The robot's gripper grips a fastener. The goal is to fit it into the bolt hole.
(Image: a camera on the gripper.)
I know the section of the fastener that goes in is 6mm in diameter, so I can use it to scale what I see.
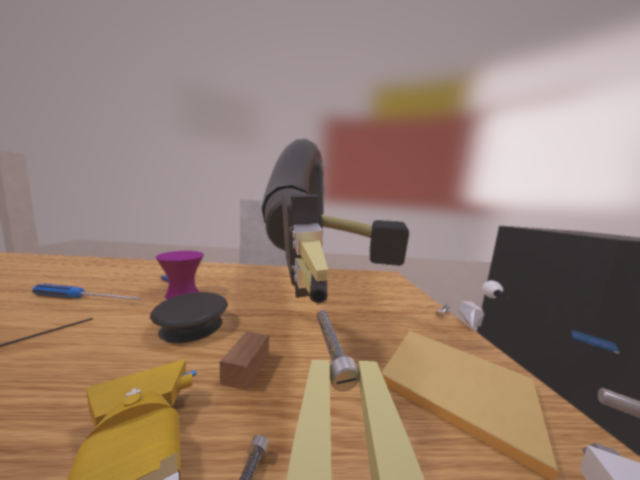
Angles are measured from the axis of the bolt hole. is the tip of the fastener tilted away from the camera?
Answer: yes
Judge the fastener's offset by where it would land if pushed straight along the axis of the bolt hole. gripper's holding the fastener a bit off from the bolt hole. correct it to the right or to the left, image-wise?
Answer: to the left
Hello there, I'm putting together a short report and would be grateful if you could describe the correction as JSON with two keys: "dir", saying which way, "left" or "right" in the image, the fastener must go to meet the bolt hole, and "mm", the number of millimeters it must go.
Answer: {"dir": "left", "mm": 2}
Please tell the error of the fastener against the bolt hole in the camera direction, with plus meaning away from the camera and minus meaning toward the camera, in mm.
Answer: +7 mm
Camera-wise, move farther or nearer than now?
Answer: Nearer
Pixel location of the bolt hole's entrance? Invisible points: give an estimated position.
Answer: [318, 296]
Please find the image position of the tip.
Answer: [321, 314]
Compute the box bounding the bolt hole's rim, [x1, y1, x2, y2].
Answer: [312, 291, 324, 301]
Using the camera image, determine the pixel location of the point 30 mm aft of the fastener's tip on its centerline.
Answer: [338, 359]
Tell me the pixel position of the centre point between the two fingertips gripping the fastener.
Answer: [343, 365]
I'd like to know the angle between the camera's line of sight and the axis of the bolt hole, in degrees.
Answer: 38 degrees
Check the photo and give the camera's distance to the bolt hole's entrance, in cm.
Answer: 12.3 cm
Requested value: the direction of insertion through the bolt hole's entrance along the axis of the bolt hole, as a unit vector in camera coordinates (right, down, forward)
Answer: [0.03, -0.39, 0.92]
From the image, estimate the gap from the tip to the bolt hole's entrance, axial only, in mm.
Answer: 6 mm
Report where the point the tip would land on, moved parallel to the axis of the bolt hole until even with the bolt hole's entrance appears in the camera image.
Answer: [321, 307]
